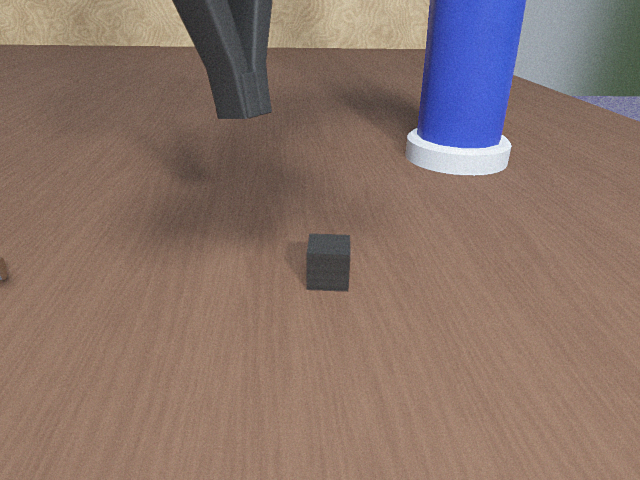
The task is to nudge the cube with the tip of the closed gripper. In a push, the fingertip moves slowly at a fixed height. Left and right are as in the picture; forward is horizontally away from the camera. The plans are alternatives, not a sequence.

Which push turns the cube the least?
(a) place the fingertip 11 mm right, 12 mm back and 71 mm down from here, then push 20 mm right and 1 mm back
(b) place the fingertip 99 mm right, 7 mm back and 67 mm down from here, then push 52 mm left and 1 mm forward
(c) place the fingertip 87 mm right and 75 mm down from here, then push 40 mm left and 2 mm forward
(b)
